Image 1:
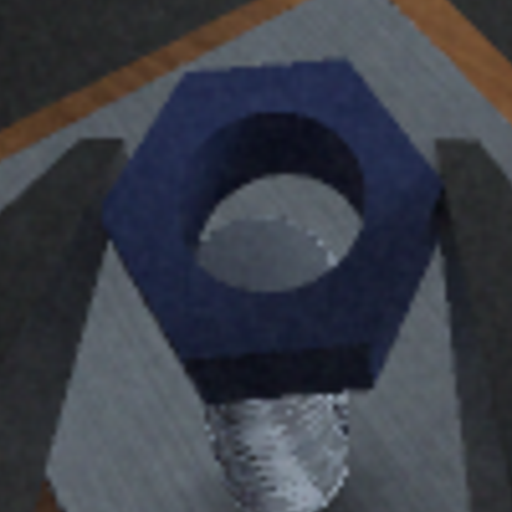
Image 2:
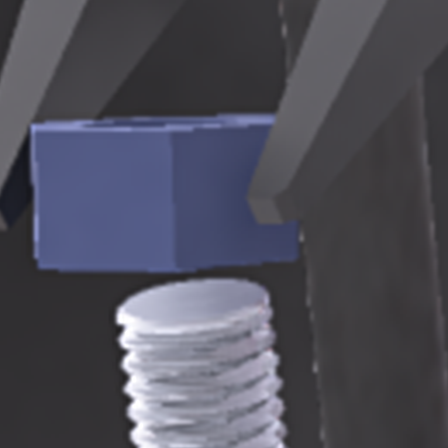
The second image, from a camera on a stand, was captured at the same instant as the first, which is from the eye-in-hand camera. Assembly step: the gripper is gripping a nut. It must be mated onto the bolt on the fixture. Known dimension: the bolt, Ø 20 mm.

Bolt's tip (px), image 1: (257, 282)
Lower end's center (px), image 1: (282, 255)
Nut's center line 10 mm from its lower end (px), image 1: (276, 223)
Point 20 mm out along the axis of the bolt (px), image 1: (243, 188)
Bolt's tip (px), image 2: (193, 299)
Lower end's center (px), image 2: (164, 256)
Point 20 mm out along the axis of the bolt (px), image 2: (174, 146)
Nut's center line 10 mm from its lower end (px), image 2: (161, 178)
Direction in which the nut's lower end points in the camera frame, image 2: [0.03, 1.00, 0.04]
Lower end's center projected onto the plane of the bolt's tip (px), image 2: (169, 299)
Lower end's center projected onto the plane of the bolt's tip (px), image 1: (285, 280)
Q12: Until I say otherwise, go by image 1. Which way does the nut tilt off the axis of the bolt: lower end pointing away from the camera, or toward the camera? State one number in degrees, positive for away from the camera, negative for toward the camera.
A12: 10
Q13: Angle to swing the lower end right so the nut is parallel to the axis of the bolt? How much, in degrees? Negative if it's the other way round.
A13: -2
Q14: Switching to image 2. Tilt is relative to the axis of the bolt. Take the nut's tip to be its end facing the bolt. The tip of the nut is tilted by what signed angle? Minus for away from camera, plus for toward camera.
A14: +9°
